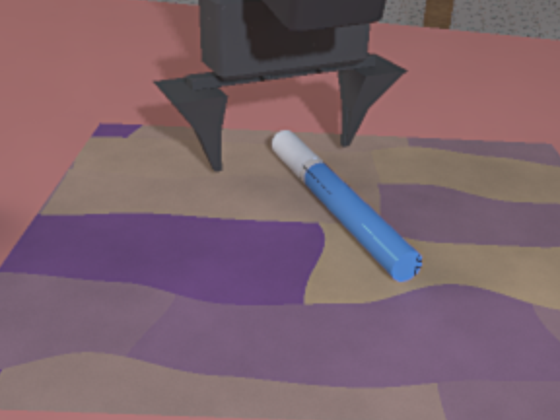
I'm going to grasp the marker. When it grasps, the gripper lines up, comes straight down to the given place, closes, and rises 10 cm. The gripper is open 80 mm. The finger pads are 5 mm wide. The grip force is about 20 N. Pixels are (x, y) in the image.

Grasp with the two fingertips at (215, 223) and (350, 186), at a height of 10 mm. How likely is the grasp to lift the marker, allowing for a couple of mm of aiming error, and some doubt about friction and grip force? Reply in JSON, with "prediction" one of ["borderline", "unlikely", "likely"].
{"prediction": "borderline"}
